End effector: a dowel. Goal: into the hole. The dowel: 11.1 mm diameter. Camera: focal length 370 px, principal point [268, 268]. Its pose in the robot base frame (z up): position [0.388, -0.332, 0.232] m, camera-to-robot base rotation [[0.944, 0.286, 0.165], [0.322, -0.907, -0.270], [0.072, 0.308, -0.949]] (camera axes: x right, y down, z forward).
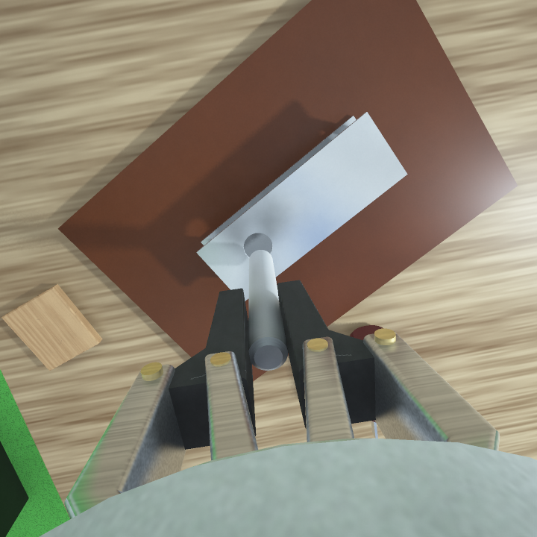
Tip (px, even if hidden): [260, 259]
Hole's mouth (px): [258, 247]
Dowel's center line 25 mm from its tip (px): [262, 280]
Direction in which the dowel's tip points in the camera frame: [-0.05, -0.36, 0.93]
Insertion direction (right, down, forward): [-0.07, -0.31, 0.95]

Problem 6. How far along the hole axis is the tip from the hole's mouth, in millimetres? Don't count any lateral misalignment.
Unclear from nearly end-on: probably 0 to 11 mm. A side view would help.
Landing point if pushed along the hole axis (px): [260, 255]
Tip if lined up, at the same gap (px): [258, 250]
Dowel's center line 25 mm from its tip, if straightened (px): [263, 277]

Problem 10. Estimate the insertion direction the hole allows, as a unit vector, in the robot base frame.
[0.00, 0.00, -1.00]

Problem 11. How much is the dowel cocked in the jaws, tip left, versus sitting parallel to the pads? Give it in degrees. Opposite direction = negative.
-1.9

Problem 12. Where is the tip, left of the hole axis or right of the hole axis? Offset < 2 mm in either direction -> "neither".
neither

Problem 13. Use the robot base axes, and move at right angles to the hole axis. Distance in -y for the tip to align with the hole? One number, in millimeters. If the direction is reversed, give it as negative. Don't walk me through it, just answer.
-3.9

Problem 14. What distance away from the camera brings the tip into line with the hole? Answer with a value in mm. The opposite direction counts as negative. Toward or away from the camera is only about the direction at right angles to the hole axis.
-4.5

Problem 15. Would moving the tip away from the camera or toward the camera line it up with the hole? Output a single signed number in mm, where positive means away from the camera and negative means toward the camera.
-4.5

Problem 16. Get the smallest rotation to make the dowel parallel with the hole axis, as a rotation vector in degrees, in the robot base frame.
[-4, 0, 0]

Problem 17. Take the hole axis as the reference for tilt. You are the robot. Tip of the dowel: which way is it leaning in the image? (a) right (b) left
a

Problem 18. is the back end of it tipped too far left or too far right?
left

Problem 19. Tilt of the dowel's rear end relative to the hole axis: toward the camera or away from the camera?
Away

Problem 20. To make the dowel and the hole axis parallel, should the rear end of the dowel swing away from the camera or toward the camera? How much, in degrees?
3.1° toward

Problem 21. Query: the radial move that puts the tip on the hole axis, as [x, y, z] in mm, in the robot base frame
[-2.2, 3.9, 0.0]
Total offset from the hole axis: 4.5 mm
